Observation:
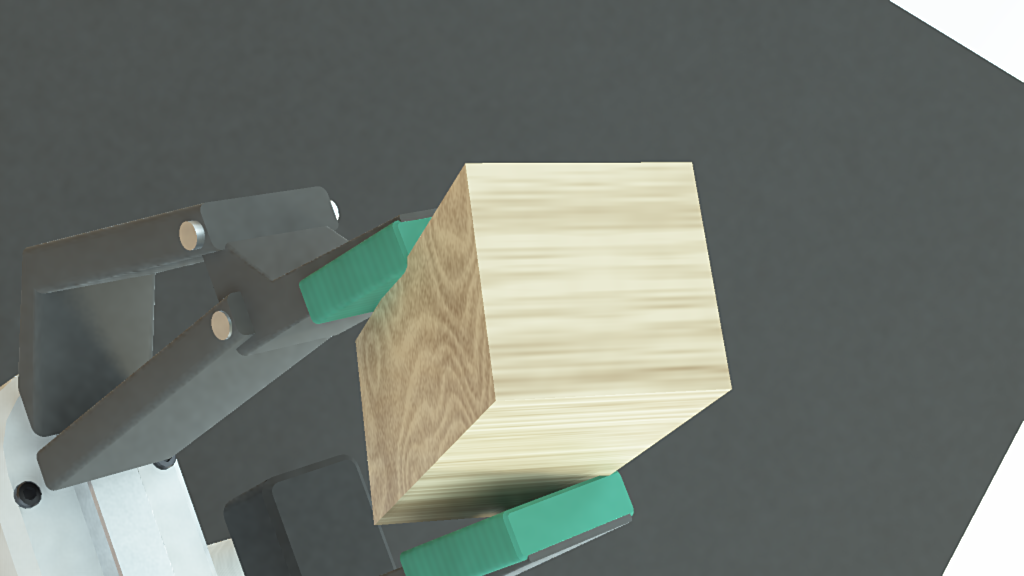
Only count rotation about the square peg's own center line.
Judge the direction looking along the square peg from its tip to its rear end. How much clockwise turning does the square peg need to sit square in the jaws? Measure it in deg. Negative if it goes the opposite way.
-16

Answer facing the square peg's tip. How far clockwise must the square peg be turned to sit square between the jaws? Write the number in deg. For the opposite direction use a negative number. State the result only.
-16

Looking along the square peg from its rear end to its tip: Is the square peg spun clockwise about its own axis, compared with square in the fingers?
no

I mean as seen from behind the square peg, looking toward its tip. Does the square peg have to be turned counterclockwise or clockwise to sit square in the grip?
clockwise

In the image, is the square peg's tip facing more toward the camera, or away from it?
toward
